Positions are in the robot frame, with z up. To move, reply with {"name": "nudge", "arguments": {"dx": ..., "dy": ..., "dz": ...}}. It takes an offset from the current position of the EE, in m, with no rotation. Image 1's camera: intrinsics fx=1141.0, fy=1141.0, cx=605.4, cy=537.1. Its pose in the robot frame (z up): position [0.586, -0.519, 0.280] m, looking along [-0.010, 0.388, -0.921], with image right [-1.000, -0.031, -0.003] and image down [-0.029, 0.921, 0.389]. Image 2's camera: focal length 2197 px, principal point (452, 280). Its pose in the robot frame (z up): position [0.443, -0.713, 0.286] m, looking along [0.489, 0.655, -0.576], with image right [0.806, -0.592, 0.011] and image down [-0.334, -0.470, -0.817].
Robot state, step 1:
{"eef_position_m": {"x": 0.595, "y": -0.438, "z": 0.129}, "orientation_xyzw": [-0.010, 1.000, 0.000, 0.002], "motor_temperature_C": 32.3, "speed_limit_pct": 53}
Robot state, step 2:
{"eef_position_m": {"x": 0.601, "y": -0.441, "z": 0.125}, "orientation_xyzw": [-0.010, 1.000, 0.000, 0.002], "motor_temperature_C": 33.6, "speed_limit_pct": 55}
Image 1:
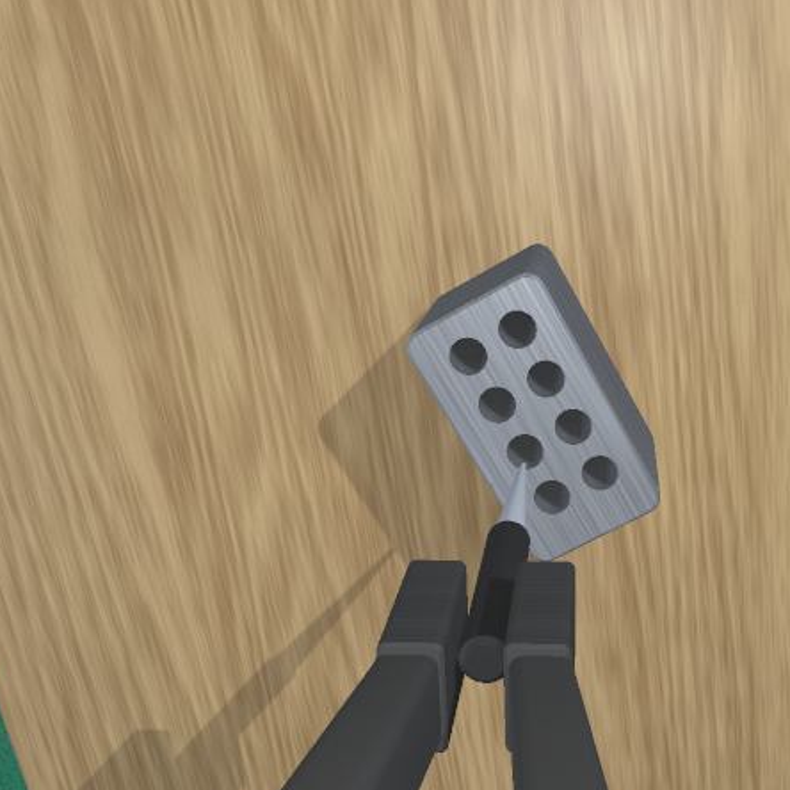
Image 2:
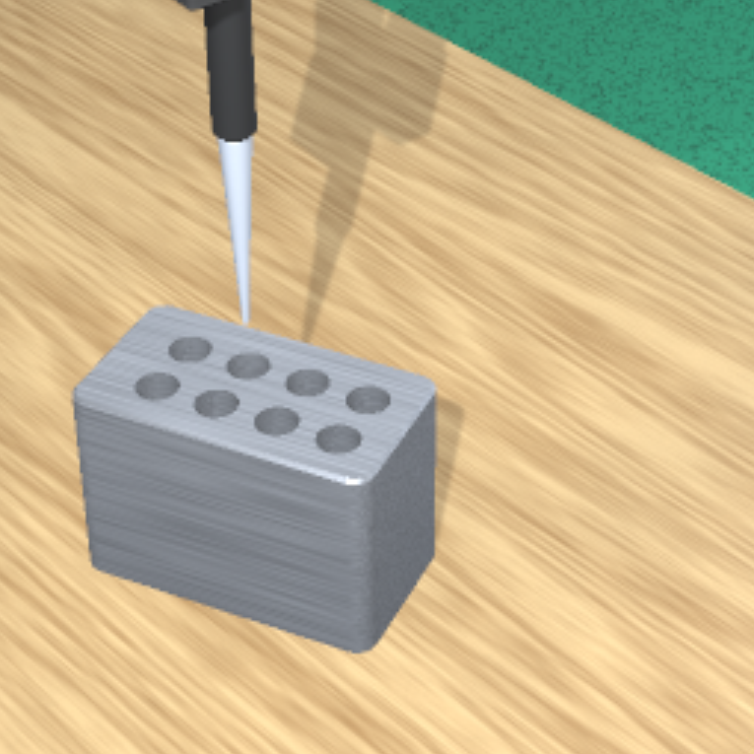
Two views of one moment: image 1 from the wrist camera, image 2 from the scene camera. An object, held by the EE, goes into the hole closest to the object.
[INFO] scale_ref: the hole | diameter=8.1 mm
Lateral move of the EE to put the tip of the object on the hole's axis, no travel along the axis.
{"name": "nudge", "arguments": {"dx": 0.000, "dy": 0.001, "dz": 0.000}}
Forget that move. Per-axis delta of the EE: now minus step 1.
{"x": 0.006, "y": -0.003, "z": -0.004}
